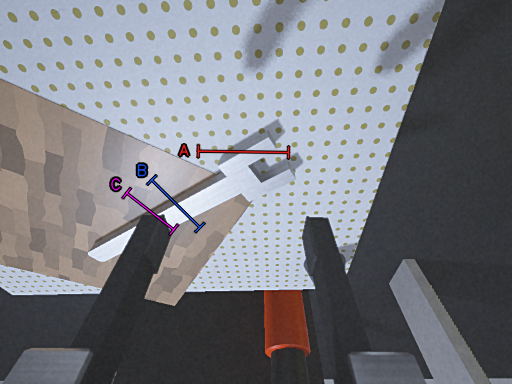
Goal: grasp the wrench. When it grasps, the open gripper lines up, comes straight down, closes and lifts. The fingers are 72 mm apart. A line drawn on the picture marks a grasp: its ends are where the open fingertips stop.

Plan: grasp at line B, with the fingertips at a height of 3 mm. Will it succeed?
Yes.

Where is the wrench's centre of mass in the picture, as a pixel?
(180, 209)
